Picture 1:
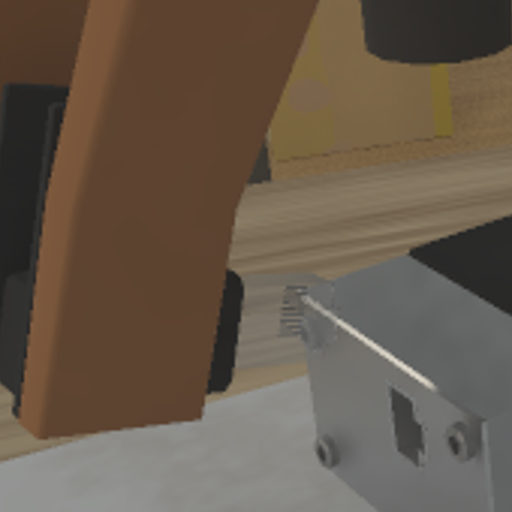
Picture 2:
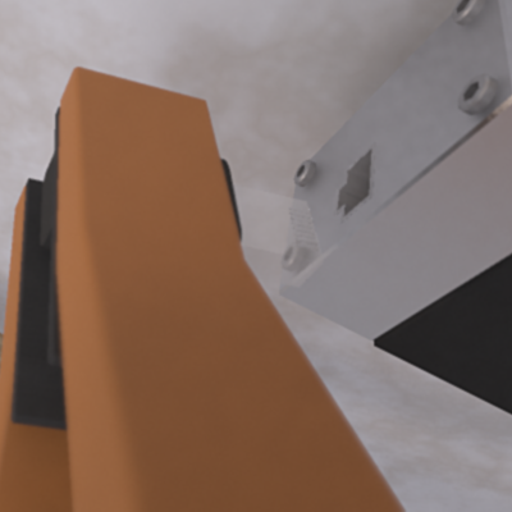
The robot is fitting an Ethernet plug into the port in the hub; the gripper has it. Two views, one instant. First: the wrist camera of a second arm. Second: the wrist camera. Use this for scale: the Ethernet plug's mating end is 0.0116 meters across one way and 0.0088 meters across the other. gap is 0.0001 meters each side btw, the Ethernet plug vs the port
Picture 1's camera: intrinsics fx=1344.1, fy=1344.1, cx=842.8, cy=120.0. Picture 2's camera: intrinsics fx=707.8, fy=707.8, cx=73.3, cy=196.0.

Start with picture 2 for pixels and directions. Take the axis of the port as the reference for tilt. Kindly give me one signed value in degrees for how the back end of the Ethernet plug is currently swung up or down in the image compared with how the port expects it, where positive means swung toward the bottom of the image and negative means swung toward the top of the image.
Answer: +12°
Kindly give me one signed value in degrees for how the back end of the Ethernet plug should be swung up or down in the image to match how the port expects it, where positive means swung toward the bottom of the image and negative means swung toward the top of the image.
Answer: -12°
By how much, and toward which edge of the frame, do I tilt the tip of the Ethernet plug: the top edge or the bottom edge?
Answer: 12° toward the bottom edge
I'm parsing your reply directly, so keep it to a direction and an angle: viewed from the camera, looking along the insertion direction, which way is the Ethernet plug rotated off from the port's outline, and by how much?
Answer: counterclockwise 4°
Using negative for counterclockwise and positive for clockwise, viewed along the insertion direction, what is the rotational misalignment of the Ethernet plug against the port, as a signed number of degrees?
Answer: -4°
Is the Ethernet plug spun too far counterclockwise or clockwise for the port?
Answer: Counterclockwise
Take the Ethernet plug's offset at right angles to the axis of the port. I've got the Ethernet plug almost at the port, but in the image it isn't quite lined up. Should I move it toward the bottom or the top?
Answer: top
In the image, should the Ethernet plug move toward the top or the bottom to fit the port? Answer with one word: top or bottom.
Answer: top
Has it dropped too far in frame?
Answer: Yes
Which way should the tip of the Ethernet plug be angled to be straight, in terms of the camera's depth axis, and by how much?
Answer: Toward the camera, 13°
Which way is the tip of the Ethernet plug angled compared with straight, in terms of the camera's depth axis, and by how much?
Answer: Away from the camera, 13°
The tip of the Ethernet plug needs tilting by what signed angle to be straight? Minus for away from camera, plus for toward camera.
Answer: +13°
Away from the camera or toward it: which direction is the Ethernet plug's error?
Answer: Toward the camera.
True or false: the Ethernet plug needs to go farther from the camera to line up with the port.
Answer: True
